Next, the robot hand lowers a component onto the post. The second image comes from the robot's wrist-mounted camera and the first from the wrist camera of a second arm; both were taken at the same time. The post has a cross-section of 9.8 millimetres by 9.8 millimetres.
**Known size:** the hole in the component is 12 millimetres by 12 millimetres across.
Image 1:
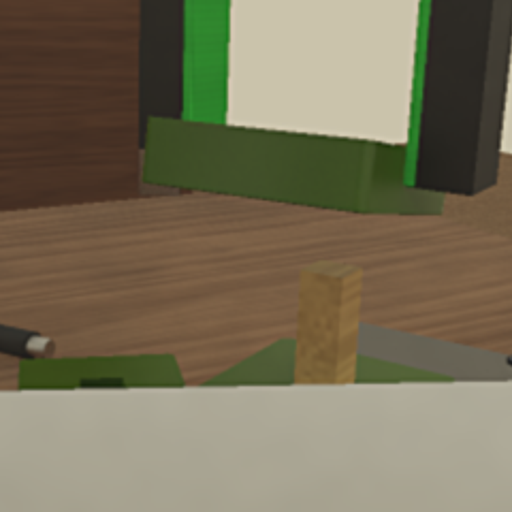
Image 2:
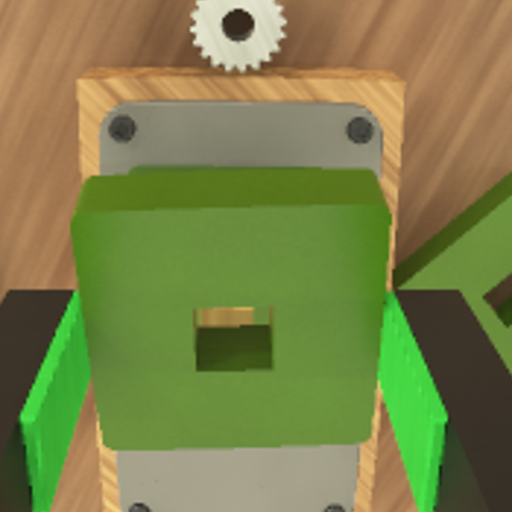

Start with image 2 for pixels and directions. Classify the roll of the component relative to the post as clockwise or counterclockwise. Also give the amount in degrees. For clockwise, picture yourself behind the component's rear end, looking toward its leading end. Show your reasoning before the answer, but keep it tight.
Across its leading end, its midline runs from (95, 299) to (370, 291)
Matched to the post, that would run from (95, 295) to (369, 295)
So it's rolled about 2° counterclockwise
Answer: 2° counterclockwise

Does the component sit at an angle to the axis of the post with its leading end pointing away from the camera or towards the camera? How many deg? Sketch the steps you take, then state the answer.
Leading end at (232, 295)
10 mm back along its center line: (233, 331)
If it were straight, that would be at (232, 320)
The difference has a component of 11.3 px away from the camera
At about 5.95 px/mm, that's 11.3 / 5.95 = 1.9 mm
Its rear end leans asin(1.9 / 10) = 11° that way, so its leading end points towards the camera
Answer: 11° towards

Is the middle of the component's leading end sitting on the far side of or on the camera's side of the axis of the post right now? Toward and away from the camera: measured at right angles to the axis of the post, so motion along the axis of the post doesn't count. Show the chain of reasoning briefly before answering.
Image 2: leading end at (232, 295), post at (226, 333)
Image 1: leading end at (298, 200), post at (331, 268)
Let g be the gap along the axis, d the offset away from image 2's camera, and s the offset to the right in image 2
s ≈ 1.0 mm
In image 2 it looks -6.1 mm out along the axis: 0.42 g + 0.91 d - 0.01 s = -6.1
In image 1 it looks 12.9 mm out along the axis: 0.96 g + 0.25 d + 0.12 s = 12.9
Solving: g = 17.1 mm, d = -14.6 mm
Answer: Camera's side

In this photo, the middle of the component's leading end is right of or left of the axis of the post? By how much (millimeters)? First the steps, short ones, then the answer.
Leading end at (232, 295), post at (226, 333)
Gap along the axis ≈ 17.1 mm
Pushed straight on, it lands at (233, 259)
Its miss has a component of 5.3 px right
Scale that way ≈ 5.42 px/mm
Offset = 5.3 / 5.42 = 1.0 mm
Answer: 1.0 mm right
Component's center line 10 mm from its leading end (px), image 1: (305, 148)
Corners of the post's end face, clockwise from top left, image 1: (300, 269), (321, 259), (362, 267), (342, 278)
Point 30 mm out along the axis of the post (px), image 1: (341, 126)
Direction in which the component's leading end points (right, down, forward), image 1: [-0.12, 0.99, 0.12]
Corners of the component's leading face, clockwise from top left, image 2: (80, 175), (378, 166), (361, 396), (110, 404)
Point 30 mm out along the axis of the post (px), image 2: (225, 414)
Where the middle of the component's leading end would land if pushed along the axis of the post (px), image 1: (294, 284)

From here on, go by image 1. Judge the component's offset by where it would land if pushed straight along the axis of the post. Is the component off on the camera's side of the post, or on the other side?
the camera's side

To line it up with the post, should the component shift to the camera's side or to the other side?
the other side
